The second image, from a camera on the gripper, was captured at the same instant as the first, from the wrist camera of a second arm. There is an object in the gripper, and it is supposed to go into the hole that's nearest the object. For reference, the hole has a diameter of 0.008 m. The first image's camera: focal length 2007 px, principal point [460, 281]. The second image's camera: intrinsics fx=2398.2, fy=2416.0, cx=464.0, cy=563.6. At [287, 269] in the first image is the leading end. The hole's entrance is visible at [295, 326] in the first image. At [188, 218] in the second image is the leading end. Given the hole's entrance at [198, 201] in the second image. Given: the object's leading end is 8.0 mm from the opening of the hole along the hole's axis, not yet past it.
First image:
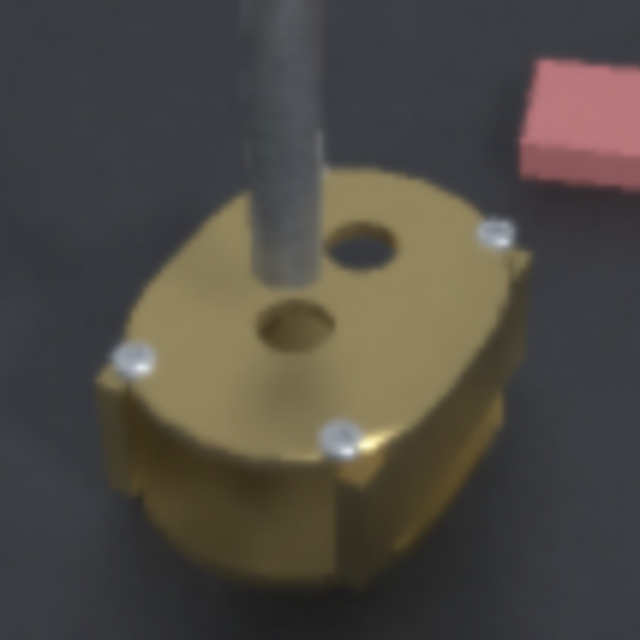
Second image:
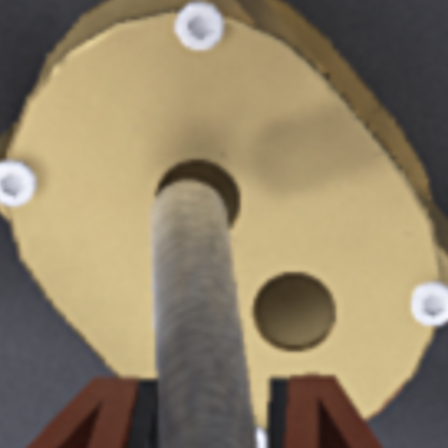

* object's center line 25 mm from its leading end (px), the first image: [280, 42]
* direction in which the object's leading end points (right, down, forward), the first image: [-0.02, 0.80, 0.60]
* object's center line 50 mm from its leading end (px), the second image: [207, 438]
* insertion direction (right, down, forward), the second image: [-0.05, -0.41, 0.91]
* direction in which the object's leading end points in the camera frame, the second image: [-0.13, -0.44, 0.89]
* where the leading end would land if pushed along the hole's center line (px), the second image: [193, 194]
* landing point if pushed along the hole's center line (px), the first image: [289, 330]
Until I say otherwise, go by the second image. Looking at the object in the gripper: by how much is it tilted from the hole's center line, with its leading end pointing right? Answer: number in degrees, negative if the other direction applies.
-5
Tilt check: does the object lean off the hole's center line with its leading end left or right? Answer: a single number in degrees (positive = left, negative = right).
+5
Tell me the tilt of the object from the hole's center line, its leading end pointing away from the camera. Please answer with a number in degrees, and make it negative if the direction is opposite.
-1
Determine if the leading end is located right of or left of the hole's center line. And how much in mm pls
left, 0.6 mm
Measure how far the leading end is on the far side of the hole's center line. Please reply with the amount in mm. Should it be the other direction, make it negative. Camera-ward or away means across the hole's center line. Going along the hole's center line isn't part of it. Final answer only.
-0.6
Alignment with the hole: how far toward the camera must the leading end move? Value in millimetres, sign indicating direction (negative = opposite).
-0.6
